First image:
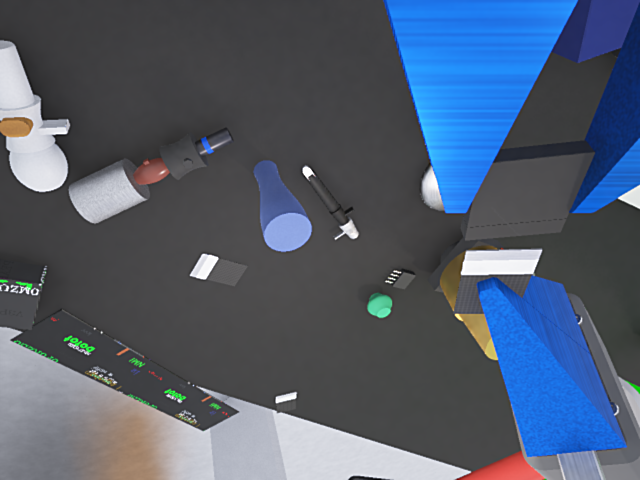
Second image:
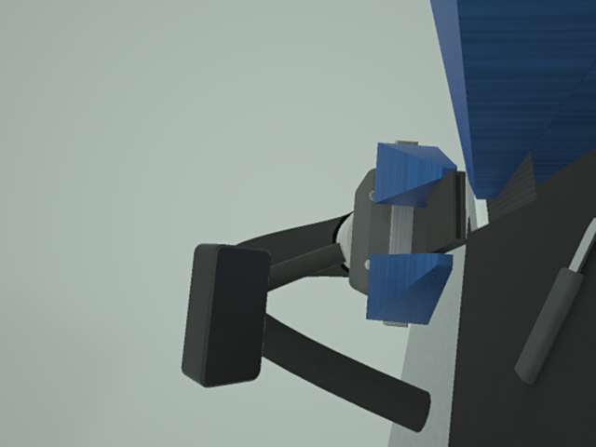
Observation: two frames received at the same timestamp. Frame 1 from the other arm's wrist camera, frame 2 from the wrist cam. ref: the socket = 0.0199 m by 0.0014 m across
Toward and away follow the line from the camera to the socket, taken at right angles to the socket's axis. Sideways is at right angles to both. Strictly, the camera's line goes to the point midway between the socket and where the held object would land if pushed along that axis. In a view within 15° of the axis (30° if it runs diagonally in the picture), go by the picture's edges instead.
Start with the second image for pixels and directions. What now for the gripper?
Twist the held flat cable 5° clockwise, as seen from its back end. Then slide it straight in.
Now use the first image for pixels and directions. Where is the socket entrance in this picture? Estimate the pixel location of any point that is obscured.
(508, 231)
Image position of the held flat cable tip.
(503, 250)
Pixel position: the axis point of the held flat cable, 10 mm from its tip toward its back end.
(496, 273)
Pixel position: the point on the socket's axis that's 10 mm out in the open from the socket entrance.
(501, 257)
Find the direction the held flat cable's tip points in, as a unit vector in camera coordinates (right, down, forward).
[-0.13, -0.68, -0.73]
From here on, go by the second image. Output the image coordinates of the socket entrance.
(458, 206)
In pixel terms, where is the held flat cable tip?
(468, 198)
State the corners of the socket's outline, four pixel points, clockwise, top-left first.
(456, 174), (461, 175), (461, 238), (456, 238)
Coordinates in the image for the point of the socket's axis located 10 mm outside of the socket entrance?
(473, 195)
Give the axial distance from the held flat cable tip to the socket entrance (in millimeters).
7.1
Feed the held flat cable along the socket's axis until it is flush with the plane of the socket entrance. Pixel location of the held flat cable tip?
(458, 205)
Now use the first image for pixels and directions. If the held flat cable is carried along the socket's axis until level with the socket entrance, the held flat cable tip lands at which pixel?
(509, 231)
